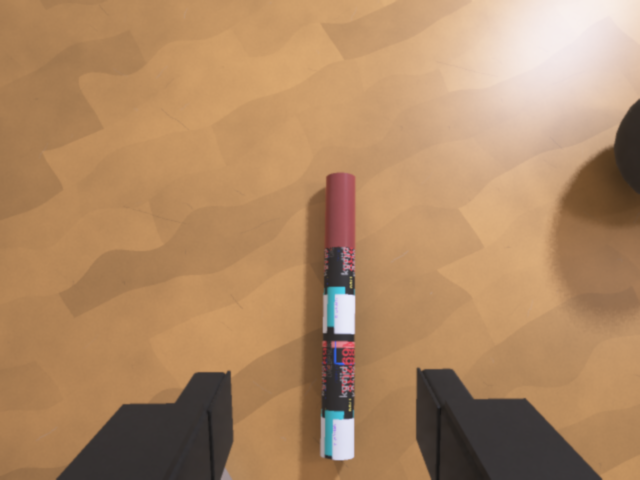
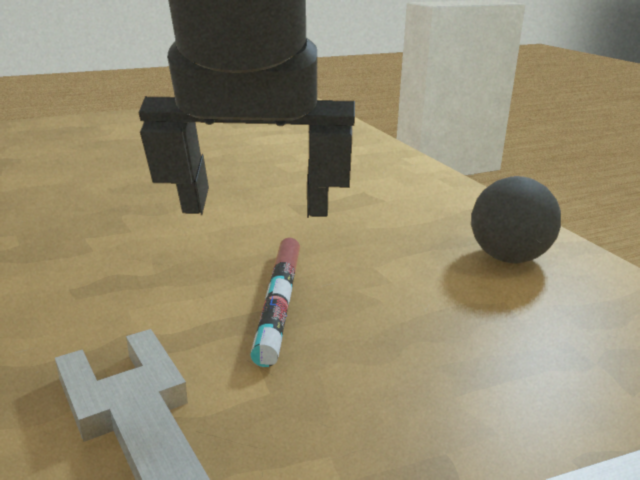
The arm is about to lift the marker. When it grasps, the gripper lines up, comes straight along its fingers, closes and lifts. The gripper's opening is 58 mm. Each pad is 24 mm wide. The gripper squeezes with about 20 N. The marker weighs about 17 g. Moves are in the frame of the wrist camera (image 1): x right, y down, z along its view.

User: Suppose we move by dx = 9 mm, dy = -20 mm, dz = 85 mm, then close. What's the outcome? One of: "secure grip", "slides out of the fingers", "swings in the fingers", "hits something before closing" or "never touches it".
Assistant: secure grip

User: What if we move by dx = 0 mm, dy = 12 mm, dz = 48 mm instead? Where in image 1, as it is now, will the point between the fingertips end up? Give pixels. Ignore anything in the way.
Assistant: (323, 390)

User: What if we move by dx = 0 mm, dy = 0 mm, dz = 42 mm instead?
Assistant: (323, 366)
